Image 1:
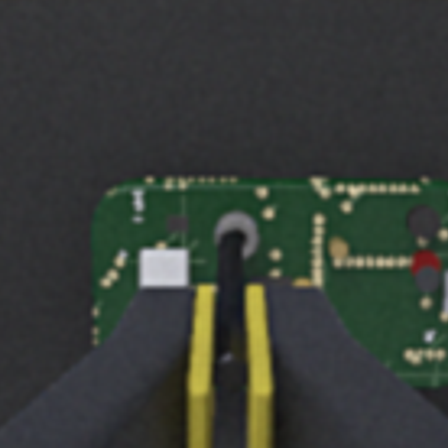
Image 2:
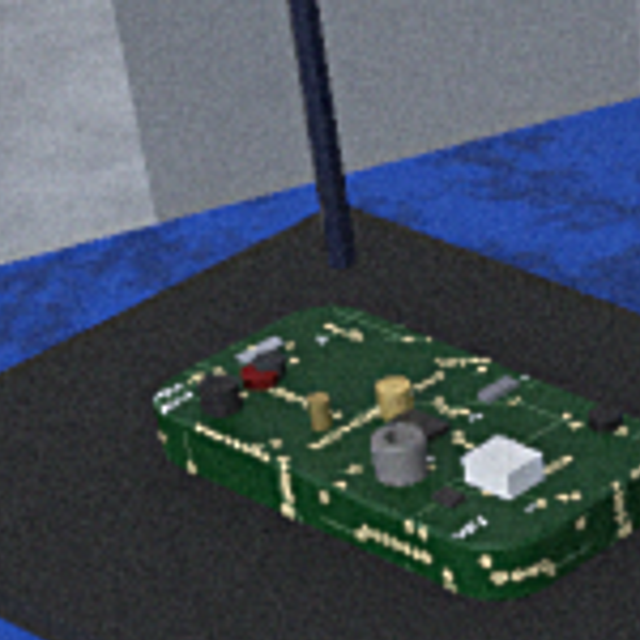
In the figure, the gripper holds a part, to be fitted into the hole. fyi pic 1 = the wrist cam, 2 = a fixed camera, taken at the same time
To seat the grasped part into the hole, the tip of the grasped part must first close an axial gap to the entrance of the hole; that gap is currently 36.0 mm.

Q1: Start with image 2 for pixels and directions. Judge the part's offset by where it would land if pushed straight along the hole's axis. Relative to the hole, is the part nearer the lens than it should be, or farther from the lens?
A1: Nearer
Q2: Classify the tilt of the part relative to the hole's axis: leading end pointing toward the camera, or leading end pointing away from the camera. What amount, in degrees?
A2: 0 deg
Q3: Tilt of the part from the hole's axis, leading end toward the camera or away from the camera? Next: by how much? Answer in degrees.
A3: 0 deg
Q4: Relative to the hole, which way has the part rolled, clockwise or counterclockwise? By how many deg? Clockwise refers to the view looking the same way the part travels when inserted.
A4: Hard to tell from this view: somewhere between 30 deg clockwise and 4 deg counterclockwise. A closer look or another angle would help.
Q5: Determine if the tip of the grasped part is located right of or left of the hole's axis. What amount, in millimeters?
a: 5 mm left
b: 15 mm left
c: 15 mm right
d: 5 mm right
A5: a
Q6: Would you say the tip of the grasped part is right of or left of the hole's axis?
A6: left
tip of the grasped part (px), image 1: (230, 241)
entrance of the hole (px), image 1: (236, 239)
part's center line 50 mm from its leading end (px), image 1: (230, 317)
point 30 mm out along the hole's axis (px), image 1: (237, 271)
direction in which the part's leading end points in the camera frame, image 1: [0.00, -0.25, 0.97]
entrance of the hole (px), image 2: (397, 435)
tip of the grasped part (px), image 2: (343, 263)
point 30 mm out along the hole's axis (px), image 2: (374, 277)
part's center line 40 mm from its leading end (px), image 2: (305, 25)
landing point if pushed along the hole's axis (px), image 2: (373, 456)
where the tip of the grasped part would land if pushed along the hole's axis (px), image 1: (230, 206)
